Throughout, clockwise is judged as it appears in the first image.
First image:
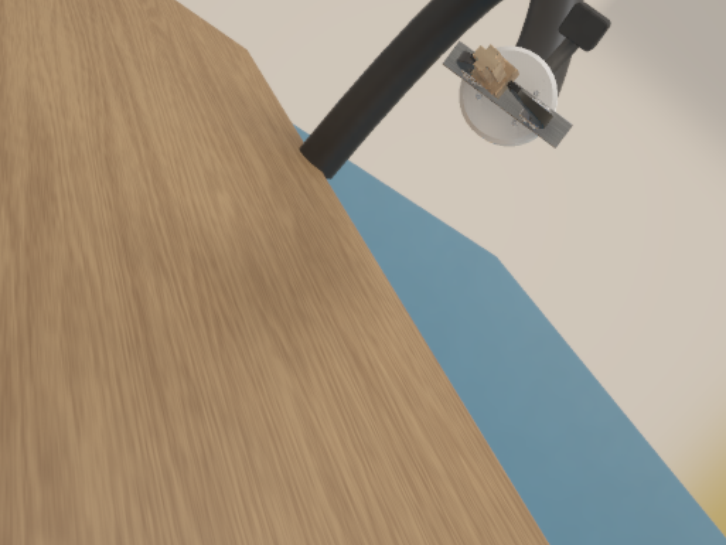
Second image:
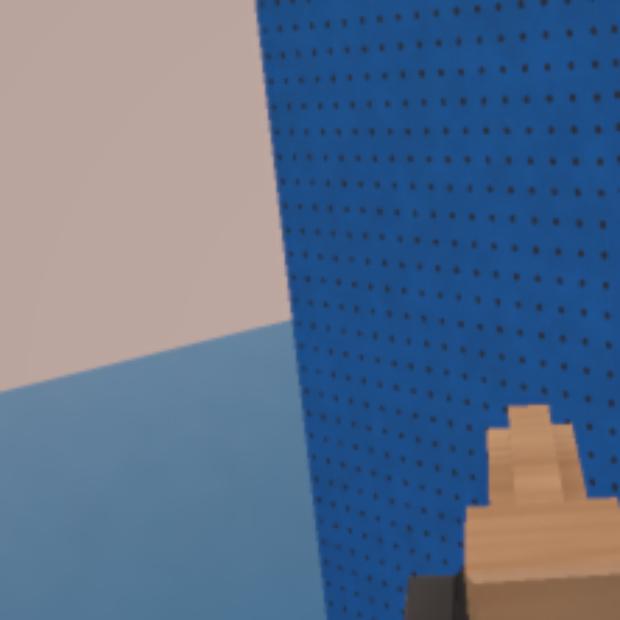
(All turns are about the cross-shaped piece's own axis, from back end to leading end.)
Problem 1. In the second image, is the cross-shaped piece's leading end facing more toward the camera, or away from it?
Away

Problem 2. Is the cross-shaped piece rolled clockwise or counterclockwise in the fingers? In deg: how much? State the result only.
4° clockwise

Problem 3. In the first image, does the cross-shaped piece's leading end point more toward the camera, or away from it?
Toward
